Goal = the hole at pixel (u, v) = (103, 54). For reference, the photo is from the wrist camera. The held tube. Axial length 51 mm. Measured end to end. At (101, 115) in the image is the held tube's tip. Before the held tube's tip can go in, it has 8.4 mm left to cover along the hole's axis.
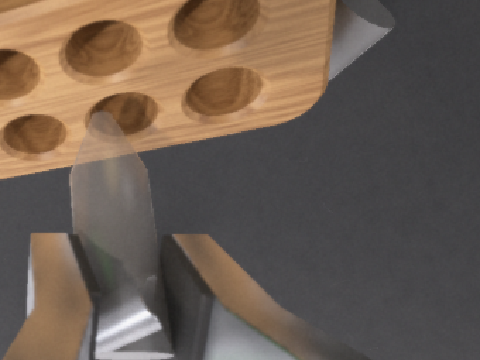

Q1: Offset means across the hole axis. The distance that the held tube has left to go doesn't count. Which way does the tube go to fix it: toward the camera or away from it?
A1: Toward the camera, 11 mm.

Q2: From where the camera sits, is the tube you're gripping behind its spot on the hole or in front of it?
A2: Behind

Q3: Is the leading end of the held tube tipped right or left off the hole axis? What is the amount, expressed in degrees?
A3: right, 2.2°

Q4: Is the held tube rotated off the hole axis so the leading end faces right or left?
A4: right

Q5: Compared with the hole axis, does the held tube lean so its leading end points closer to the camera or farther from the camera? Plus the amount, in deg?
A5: closer, 12.2°

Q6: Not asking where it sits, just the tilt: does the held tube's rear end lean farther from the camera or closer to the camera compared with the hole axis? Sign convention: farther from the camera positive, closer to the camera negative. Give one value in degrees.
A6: 12.2

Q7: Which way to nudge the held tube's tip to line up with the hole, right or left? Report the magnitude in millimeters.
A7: right, 3 mm

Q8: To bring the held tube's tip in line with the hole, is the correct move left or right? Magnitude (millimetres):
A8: right, 3 mm
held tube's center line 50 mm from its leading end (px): (126, 347)
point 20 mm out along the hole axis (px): (115, 121)
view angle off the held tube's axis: 61.5°
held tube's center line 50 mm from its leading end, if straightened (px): (133, 333)
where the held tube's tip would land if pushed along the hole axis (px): (97, 89)
